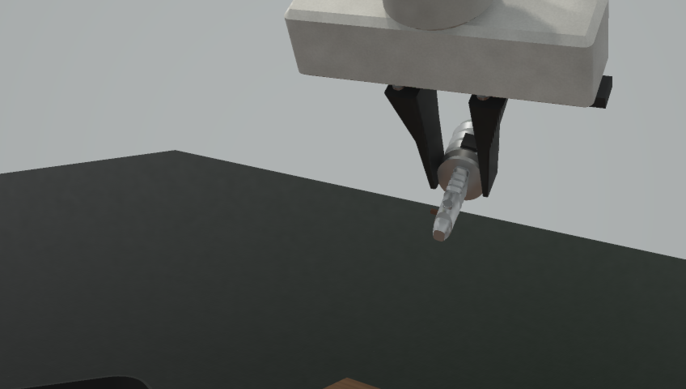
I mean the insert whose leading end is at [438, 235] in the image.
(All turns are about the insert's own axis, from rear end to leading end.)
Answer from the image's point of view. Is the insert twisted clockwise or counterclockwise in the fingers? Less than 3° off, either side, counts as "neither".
clockwise

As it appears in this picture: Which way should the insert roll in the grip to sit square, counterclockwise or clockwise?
counterclockwise
